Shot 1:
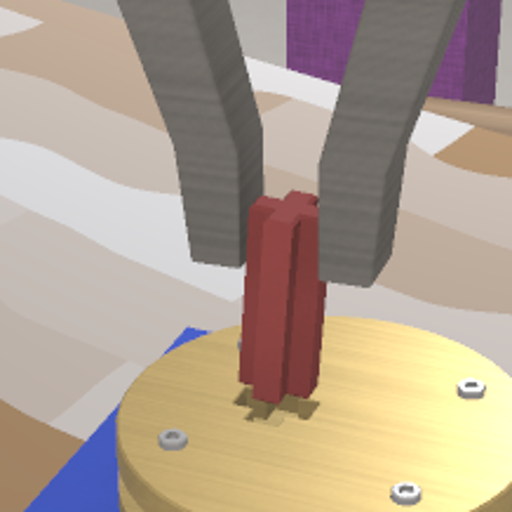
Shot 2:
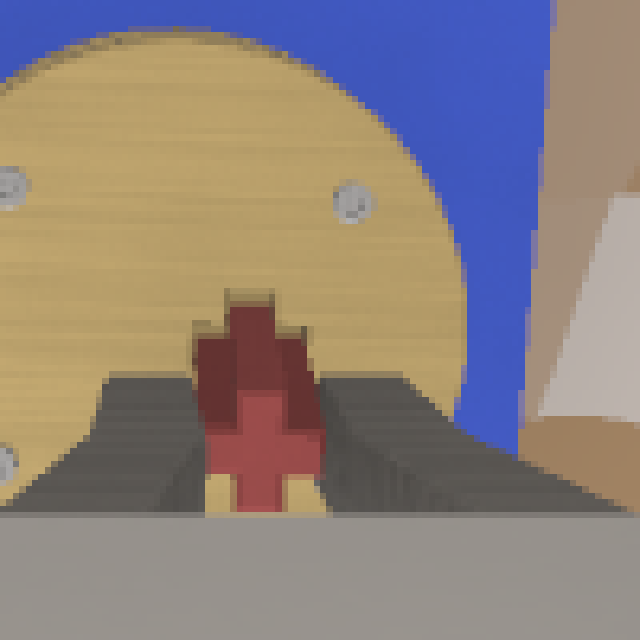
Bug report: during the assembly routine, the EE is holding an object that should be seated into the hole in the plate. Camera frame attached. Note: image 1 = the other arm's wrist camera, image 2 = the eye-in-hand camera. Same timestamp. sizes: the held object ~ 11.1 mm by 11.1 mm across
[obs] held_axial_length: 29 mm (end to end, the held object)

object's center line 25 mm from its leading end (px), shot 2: (258, 436)
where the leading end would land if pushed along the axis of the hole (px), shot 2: (246, 347)
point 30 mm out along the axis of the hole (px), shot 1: (277, 222)
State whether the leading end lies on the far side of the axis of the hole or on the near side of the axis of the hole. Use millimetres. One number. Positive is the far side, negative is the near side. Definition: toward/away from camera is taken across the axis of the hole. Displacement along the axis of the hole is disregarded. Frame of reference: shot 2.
0
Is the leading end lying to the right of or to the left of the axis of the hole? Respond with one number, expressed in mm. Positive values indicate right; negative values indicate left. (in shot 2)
0
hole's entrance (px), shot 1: (276, 402)
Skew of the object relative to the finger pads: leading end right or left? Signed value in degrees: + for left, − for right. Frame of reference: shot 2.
-4
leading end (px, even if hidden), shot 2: (248, 355)
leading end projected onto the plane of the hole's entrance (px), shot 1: (277, 403)
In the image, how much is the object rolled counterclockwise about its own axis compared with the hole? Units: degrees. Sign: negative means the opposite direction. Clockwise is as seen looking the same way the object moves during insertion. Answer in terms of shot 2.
2
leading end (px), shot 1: (277, 386)
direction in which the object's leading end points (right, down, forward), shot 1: [-0.01, 0.84, 0.55]
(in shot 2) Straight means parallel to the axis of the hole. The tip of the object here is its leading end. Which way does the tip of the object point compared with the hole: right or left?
Right
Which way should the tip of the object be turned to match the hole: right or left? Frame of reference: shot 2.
Left
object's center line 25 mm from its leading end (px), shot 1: (289, 235)
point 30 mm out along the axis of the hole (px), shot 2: (279, 437)
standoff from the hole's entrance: 3 mm
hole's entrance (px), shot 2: (249, 347)
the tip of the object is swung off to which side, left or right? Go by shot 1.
left
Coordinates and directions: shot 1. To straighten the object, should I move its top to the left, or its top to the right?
Top to the left
